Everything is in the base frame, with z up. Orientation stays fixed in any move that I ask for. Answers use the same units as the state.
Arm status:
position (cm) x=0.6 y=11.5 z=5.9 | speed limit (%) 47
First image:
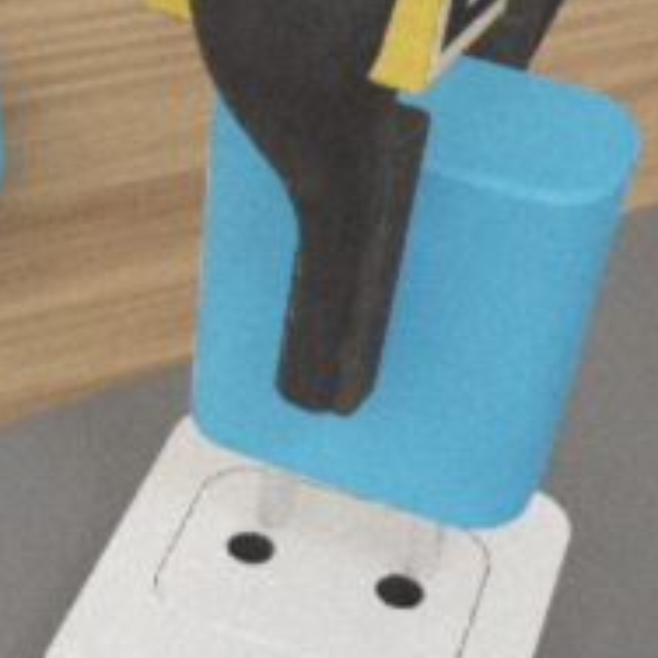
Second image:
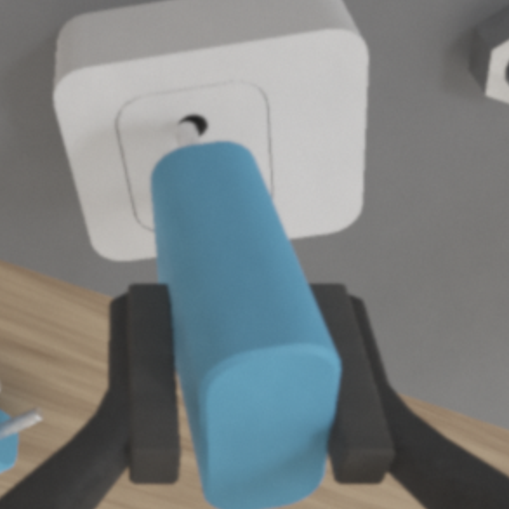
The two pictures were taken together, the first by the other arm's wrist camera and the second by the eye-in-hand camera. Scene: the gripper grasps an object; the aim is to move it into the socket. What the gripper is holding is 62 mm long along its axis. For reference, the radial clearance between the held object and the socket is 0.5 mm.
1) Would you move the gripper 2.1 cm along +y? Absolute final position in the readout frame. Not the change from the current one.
x=0.6 y=13.6 z=5.9

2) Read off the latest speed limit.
47%

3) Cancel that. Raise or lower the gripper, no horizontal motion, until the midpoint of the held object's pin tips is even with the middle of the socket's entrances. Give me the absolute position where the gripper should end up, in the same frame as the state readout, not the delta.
x=0.6 y=11.5 z=5.6
